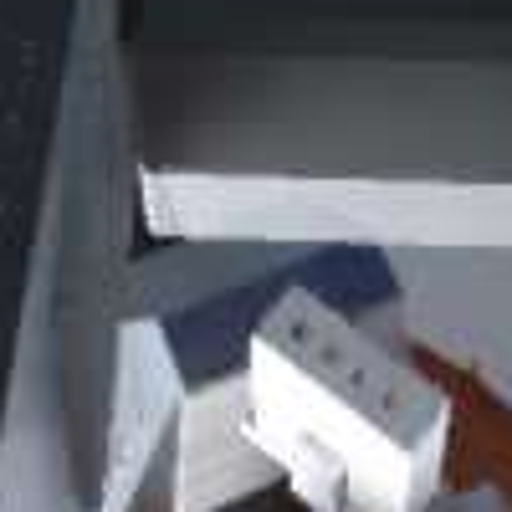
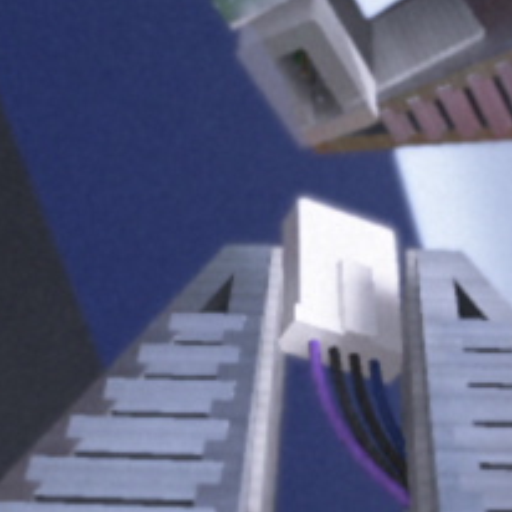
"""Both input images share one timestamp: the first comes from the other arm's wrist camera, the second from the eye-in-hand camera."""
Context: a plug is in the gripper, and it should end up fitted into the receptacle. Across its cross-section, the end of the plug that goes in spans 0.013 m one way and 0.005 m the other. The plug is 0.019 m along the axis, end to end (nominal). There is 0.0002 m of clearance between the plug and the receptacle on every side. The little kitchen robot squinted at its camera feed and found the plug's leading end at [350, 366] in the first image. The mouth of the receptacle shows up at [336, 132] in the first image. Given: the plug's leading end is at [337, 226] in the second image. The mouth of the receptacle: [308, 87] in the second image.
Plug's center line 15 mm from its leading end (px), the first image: [346, 444]
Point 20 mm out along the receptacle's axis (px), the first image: [334, 261]
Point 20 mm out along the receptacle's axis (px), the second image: [305, 186]
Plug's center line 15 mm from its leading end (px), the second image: [342, 323]
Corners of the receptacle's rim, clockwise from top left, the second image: [269, 60], [303, 47], [345, 113], [312, 125]
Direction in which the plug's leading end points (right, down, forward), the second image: [-0.01, -0.67, 0.75]
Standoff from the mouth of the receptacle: 27.6 mm
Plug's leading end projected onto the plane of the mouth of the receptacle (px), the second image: [337, 83]
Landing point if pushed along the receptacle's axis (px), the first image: [356, 202]
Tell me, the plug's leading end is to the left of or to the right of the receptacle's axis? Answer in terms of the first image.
Right
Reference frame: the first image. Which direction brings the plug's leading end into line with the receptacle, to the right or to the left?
Left
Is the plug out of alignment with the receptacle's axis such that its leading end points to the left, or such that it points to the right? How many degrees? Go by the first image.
Right, 0.2°
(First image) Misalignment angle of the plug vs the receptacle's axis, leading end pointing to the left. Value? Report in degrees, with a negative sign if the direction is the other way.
-0.2
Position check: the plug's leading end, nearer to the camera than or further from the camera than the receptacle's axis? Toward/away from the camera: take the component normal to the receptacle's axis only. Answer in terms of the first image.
Nearer
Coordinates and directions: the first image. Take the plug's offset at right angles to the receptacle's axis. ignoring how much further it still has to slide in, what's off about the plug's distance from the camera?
it's too close
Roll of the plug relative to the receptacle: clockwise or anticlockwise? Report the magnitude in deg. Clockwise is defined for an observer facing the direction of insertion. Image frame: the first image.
Anticlockwise, 35.4°
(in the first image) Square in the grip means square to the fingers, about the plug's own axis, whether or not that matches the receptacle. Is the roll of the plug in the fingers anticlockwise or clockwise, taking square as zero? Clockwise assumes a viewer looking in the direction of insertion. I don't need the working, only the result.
Clockwise
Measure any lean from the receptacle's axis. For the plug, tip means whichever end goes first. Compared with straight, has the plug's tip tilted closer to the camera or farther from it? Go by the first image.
Farther from the camera.
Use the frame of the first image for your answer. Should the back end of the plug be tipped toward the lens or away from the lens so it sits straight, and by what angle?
Away from the lens, 2.3°
